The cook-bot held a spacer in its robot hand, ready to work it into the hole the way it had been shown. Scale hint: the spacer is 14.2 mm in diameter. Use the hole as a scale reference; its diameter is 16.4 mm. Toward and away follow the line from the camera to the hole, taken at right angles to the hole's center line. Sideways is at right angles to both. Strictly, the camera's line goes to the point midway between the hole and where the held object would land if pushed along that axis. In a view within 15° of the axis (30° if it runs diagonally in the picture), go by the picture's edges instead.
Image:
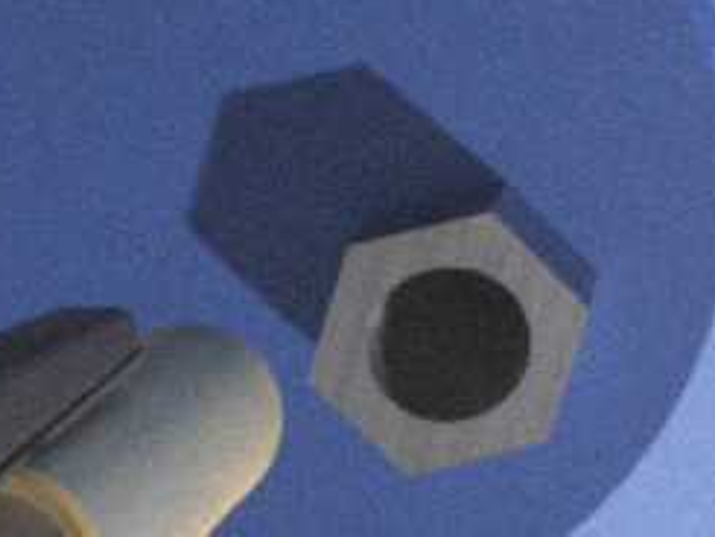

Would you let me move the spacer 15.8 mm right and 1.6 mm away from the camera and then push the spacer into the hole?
Not yet. Tilt the spacer's rear end 8 degrees right, pivoting on its leading end. Then make that move, and guide it straight in.

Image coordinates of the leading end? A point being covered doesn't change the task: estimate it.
(188, 417)

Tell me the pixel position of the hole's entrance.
(449, 344)

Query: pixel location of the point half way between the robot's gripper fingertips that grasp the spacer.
(123, 463)

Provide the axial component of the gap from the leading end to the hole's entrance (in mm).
30.1 mm

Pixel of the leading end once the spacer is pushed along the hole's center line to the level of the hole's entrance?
(317, 256)
